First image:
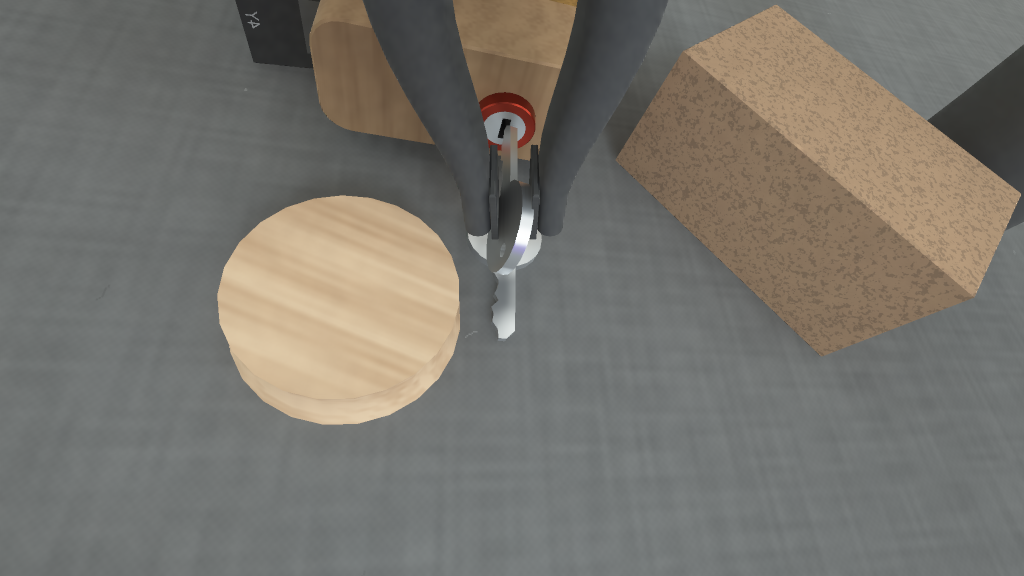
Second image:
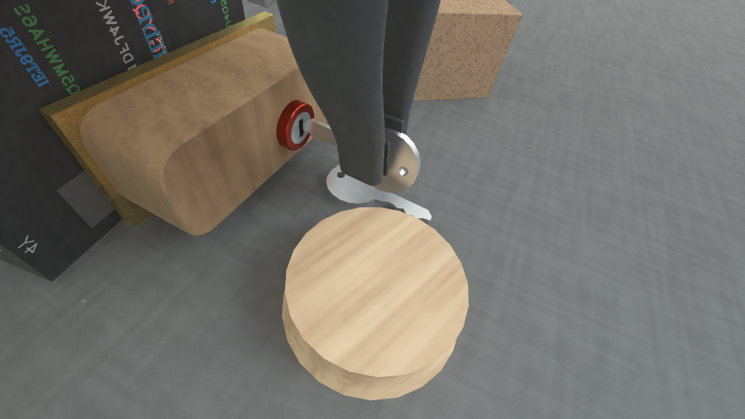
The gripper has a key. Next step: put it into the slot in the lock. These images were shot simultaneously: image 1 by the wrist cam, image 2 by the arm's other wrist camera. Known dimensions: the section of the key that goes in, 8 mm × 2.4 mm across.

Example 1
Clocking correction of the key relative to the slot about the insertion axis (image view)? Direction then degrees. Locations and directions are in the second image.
CCW 10 deg

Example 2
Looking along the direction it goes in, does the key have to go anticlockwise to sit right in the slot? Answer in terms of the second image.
Yes

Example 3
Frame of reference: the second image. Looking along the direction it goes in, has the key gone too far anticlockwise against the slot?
No

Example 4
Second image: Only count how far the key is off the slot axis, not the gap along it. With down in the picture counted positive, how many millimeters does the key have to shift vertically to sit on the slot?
1.6 mm

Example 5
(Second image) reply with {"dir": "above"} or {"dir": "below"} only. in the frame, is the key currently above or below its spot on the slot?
{"dir": "above"}

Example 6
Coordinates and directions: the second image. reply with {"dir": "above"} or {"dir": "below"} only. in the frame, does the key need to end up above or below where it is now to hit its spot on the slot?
{"dir": "below"}

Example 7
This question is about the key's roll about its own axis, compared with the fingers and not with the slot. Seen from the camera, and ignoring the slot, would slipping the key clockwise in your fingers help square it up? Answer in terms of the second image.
No
